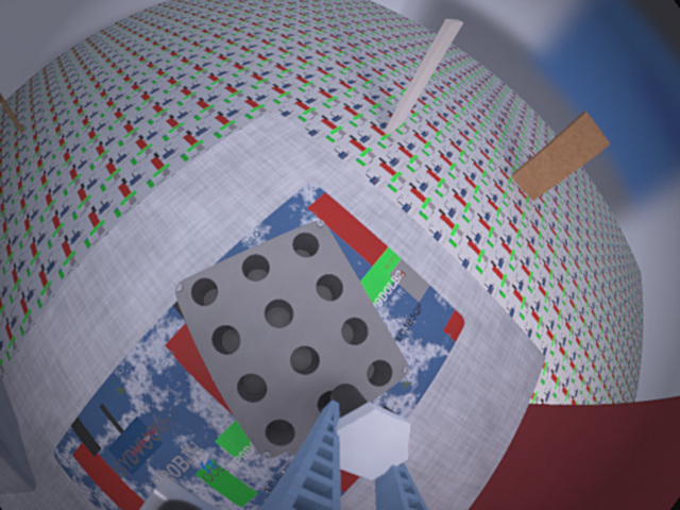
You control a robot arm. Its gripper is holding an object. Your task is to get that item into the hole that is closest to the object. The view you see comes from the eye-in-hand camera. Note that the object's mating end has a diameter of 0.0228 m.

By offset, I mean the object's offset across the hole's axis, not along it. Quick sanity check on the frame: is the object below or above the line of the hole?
Above
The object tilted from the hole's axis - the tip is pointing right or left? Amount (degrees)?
Right, 7°
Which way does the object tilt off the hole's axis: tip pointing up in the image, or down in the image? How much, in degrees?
Up, 5°
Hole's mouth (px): (331, 404)
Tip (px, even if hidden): (344, 396)
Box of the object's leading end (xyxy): [333, 385, 356, 407]
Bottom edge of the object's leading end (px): (344, 407)
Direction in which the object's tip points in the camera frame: [-0.11, 0.27, 0.96]
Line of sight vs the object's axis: 17°
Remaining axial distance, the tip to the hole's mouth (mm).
Hard to tell from this far: about 0 to 20 mm. A closer look would settle it.
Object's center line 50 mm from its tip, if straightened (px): (366, 409)
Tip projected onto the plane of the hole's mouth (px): (343, 395)
